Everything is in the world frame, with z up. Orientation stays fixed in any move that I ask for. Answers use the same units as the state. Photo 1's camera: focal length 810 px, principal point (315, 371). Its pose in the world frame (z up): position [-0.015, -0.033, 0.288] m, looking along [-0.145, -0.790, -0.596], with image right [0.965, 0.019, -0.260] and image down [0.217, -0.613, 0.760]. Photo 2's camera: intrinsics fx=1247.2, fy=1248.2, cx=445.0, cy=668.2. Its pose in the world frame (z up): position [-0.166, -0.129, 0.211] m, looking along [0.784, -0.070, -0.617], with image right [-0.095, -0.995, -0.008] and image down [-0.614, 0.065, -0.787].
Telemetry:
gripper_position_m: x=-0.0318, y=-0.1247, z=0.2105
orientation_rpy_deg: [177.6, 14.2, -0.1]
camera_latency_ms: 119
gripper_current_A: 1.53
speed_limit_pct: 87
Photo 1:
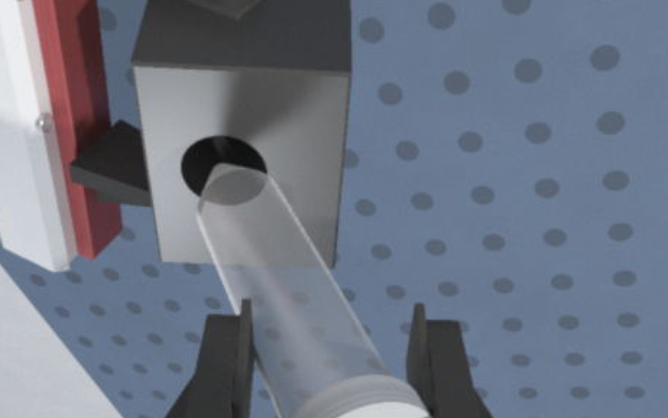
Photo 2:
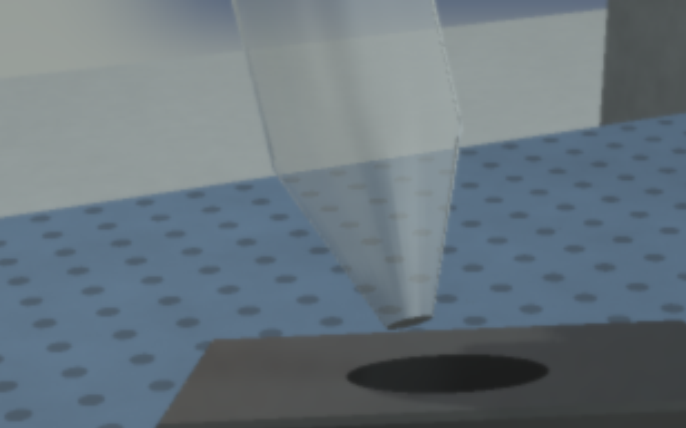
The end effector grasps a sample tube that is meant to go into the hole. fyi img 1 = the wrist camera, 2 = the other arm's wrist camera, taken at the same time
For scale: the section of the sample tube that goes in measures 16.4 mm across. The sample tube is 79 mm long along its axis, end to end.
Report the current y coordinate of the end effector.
-0.1247

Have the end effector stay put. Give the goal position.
x=-0.0318, y=-0.1247, z=0.2105

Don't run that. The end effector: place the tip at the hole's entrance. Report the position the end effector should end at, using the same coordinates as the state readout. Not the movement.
x=-0.0330, y=-0.1278, z=0.2064
